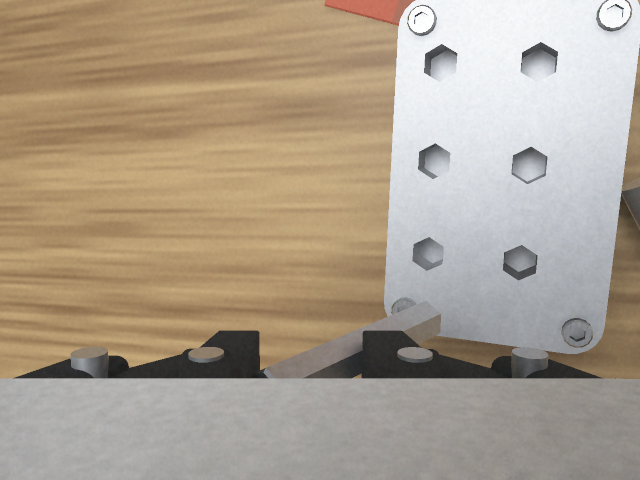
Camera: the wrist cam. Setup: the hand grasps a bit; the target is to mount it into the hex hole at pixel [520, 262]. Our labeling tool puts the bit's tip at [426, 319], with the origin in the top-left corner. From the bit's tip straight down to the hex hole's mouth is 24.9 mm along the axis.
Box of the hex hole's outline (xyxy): [502, 245, 537, 279]
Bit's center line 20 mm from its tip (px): [366, 346]
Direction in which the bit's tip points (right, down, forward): [0.66, -0.14, 0.73]
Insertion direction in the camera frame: [0.33, -0.16, 0.93]
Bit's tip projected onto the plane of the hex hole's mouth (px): [443, 289]
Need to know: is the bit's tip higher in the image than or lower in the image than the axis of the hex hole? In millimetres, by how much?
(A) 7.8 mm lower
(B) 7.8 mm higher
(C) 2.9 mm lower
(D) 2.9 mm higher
A
